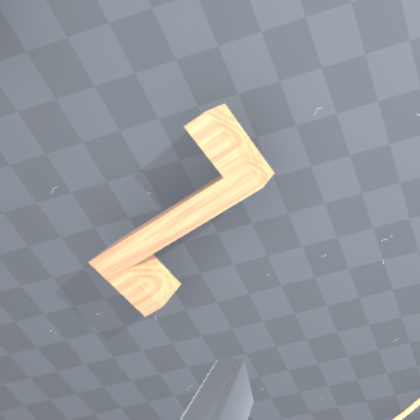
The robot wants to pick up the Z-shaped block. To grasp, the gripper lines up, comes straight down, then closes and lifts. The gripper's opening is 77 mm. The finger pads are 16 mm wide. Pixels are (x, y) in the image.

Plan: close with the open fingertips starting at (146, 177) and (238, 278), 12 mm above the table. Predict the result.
It's held firmly, and lifts cleanly.
